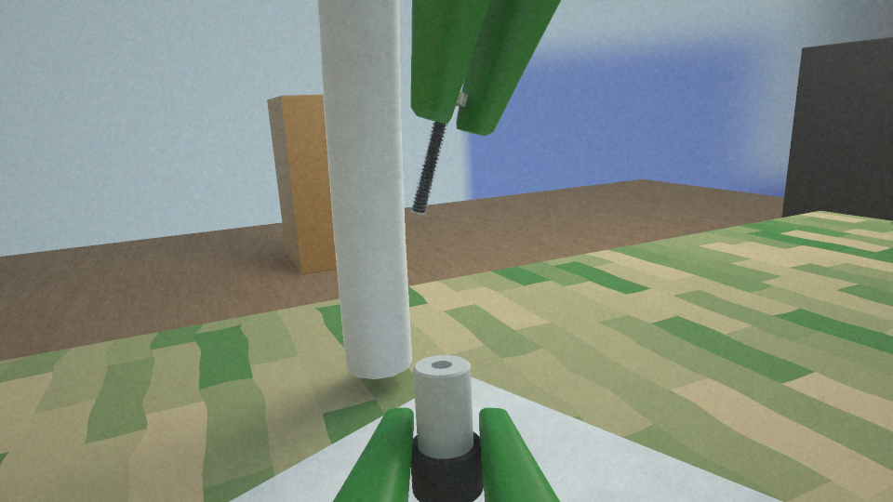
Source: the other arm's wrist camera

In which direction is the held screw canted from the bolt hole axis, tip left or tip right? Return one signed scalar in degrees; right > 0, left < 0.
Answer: -17
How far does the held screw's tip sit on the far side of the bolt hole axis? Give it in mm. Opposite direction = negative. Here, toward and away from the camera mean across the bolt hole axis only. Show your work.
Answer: Tip at (417,212), bolt hole at (441,364)
Gap along the axis ≈ 26.7 mm
Pushed straight in, it lands at (425,351)
Its miss has a component of 13.6 px away from the camera
Scale that way ≈ 1.97 px/mm
Offset = 13.6 / 1.97 = 6.9 mm
=> 6.9
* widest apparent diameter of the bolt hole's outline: 21 px
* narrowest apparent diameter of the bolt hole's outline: 8 px
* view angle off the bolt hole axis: 68°
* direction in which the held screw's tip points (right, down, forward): [-0.25, 0.95, 0.18]
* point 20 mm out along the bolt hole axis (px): (435,254)
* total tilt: 17°
